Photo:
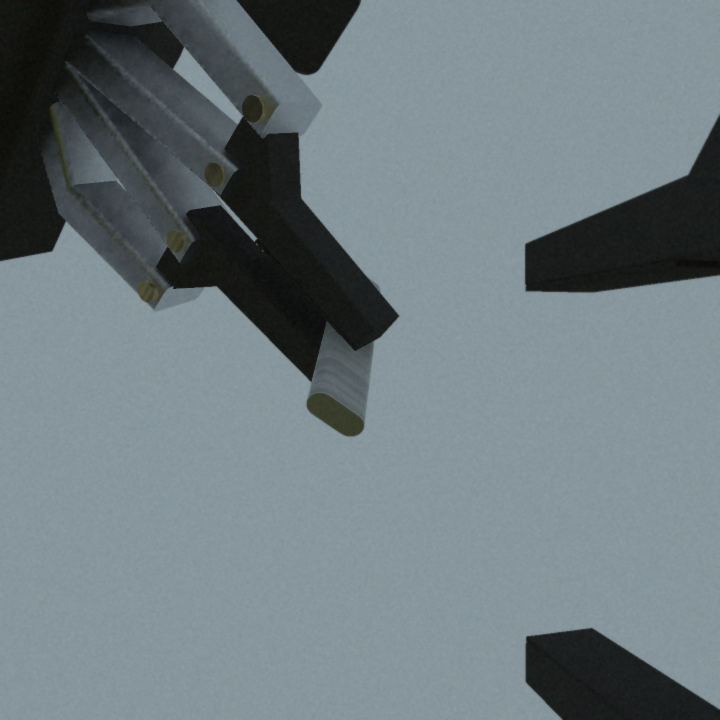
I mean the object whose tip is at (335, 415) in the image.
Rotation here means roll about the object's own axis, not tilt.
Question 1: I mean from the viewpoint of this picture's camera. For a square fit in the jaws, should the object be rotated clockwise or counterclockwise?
Counterclockwise
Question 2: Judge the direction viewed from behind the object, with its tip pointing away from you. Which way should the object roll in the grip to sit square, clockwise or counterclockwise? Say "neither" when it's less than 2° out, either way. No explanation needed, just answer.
Clockwise
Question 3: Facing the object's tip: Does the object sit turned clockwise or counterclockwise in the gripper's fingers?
Clockwise
